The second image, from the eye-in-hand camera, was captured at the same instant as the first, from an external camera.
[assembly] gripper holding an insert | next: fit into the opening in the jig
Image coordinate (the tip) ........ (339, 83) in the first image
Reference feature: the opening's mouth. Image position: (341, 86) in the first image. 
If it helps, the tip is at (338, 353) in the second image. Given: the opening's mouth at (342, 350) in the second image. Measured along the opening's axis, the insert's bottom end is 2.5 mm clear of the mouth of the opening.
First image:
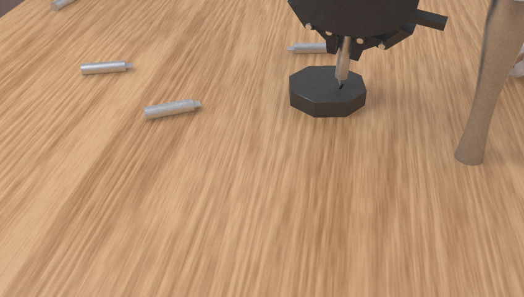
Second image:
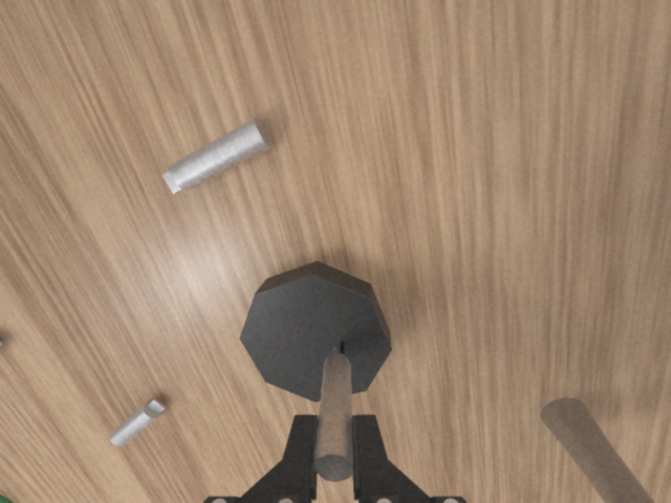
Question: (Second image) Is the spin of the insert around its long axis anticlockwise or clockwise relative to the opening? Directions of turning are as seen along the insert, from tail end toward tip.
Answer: Anticlockwise
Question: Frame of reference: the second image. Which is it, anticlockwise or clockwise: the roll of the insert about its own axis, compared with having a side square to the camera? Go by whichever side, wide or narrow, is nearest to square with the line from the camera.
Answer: Anticlockwise
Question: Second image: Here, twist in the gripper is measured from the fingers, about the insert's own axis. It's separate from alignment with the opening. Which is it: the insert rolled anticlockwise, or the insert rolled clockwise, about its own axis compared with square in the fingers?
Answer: Anticlockwise
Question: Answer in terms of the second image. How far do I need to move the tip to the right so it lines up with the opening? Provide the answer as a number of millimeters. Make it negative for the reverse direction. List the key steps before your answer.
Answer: Tip at (338, 353), opening at (342, 350)
Gap along the axis ≈ 2.5 mm
Pushed straight in, it lands at (338, 349)
Its miss has a component of 3.7 px to the left
Scale that way ≈ 2.53 px/mm
Offset = 3.7 / 2.53 = 1.5 mm
So: 1.5
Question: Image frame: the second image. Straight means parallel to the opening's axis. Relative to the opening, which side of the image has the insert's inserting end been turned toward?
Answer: Left
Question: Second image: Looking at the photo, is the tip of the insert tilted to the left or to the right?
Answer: To the left.
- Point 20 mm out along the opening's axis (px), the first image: (343, 63)
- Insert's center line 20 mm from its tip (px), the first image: (343, 59)
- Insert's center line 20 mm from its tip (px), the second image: (336, 396)
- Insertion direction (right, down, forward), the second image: [0.11, -0.35, 0.93]
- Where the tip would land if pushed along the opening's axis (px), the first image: (339, 86)
